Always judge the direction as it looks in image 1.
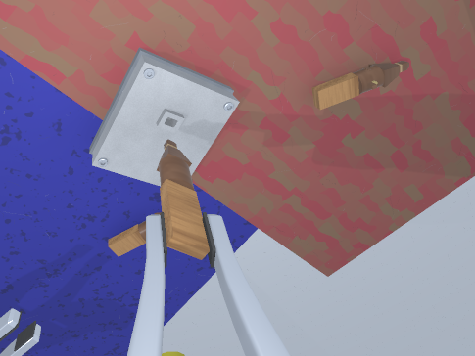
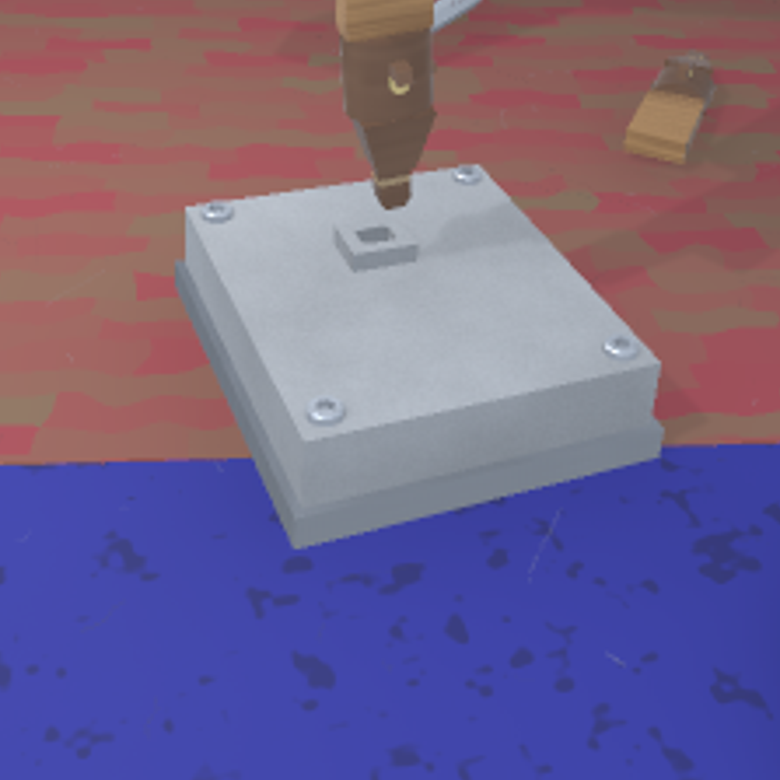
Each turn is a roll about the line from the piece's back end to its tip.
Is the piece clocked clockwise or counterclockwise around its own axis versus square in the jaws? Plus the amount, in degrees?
Clockwise, 29 deg
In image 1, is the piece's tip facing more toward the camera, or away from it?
Away
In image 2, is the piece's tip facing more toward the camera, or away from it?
Away
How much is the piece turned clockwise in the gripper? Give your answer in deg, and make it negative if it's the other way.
29
